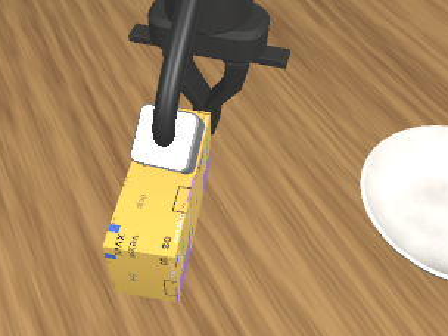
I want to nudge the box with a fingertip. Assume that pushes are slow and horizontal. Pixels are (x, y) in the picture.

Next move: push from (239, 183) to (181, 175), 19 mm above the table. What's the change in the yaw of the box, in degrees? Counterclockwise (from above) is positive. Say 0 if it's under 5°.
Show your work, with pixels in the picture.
In the picture, it goes mostly left.
The center of mass is at (164, 199). Projected to the push's height, it's at (165, 207).
The push's line passes above the center of mass.
Pushing left, above the center of mass, turns it counterclockwise.
Answer: 29
